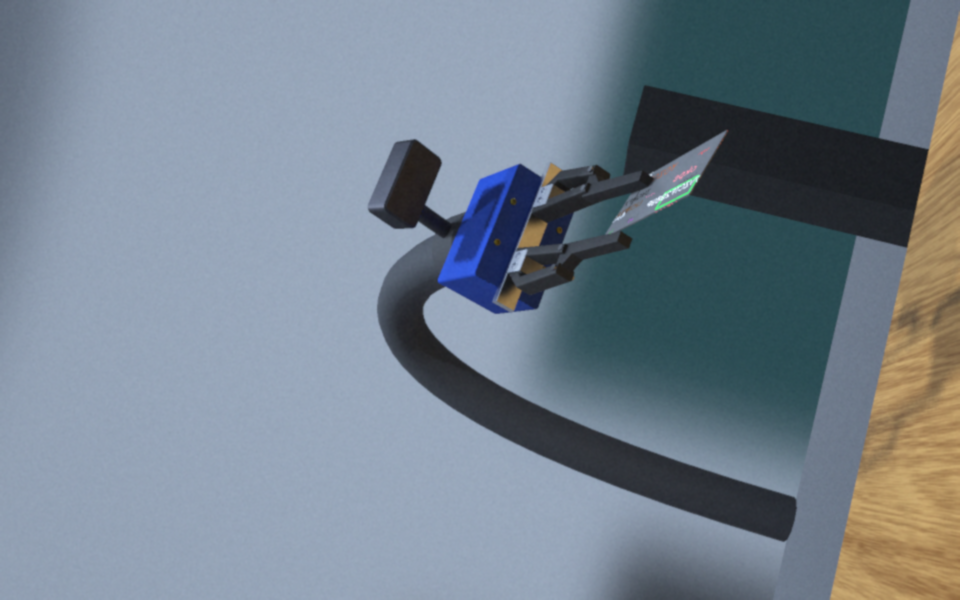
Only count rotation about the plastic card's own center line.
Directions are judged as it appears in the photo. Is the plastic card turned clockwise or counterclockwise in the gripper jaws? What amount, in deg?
clockwise, 14.6°
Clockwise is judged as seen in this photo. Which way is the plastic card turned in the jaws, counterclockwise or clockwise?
clockwise
